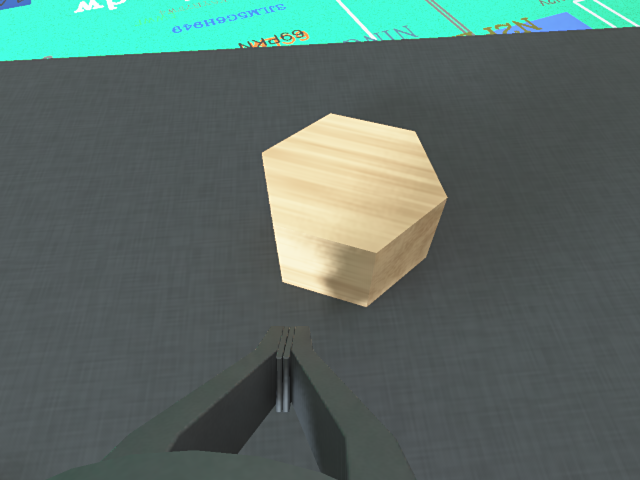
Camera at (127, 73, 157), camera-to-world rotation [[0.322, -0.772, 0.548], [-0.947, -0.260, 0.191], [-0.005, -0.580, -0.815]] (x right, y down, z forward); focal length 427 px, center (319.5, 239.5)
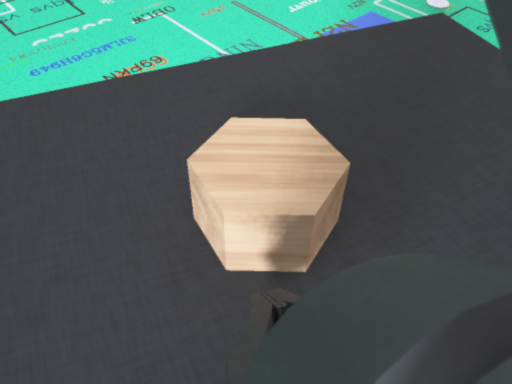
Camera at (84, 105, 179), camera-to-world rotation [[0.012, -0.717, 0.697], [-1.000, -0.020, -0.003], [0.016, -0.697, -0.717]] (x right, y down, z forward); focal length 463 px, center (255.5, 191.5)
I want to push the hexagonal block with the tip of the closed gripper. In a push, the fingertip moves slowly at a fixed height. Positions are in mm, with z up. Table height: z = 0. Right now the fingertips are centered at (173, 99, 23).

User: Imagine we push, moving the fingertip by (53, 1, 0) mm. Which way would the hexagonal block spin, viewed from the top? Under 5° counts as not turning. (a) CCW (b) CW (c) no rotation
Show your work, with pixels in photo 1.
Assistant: The push goes from (290, 349) to (336, 225).
In photo 1, it goes mostly up.
The center of mass is at (348, 207). Projected to the push's height, it's at (348, 201).
The push's line passes through the center of mass.
Pushing up, through the center of mass, slides it with almost no turn.
Answer: c

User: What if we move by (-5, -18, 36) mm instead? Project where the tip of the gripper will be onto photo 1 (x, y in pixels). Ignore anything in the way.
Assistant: (341, 336)

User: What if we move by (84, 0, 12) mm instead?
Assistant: (362, 150)

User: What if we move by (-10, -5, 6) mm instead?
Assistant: (292, 376)

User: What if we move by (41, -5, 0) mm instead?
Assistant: (341, 253)

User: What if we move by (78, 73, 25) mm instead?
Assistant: (188, 99)
